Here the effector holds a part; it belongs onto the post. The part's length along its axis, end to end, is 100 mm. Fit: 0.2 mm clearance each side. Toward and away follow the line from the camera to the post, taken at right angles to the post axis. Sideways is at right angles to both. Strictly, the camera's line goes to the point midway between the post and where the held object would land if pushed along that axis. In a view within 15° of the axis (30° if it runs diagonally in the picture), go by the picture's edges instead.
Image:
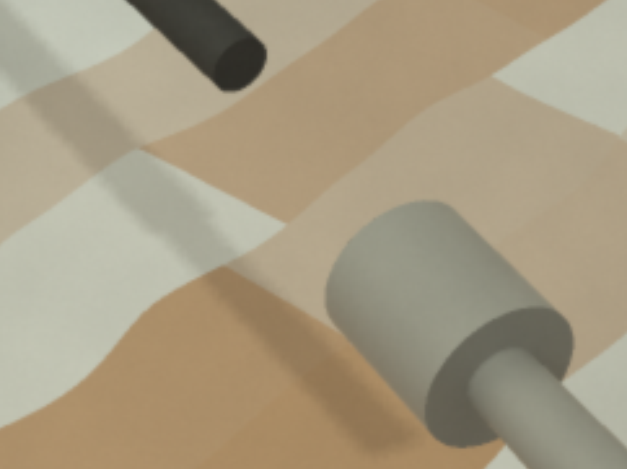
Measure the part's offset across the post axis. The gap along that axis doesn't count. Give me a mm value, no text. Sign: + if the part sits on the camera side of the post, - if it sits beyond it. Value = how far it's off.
-11.6

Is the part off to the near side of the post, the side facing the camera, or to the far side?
far

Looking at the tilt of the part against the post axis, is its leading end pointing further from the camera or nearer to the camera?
further

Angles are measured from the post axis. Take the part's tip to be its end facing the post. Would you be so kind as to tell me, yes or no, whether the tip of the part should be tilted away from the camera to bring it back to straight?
No

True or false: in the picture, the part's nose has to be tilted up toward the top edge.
False

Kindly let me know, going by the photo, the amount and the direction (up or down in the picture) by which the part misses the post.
Down, 4.0 mm

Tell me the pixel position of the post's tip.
[240, 65]

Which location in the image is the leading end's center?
[394, 267]

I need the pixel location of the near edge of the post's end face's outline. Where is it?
[225, 50]

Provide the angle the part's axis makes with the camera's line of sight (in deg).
52.4

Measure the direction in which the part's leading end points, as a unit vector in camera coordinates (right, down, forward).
[-0.41, -0.51, 0.76]

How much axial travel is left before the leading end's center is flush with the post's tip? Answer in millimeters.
21.2 mm

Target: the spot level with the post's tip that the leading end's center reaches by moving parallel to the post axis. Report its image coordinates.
[268, 146]
